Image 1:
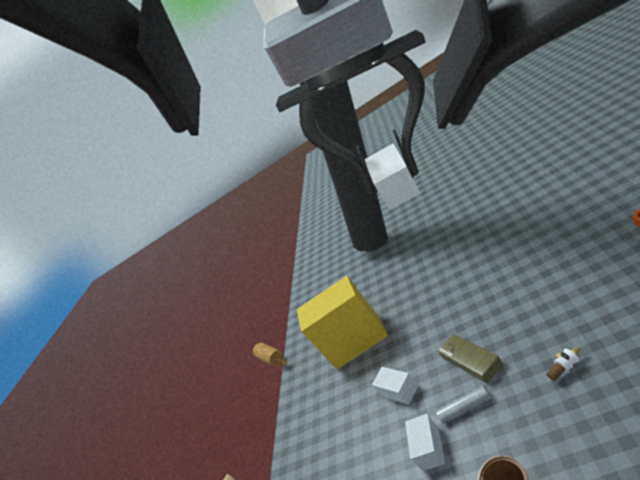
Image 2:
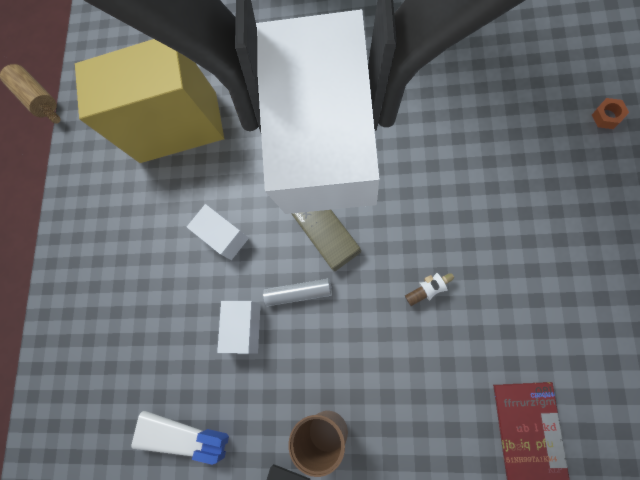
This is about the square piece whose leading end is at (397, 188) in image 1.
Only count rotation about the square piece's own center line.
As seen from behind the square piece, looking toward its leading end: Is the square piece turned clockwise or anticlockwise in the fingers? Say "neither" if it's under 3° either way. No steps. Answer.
Clockwise
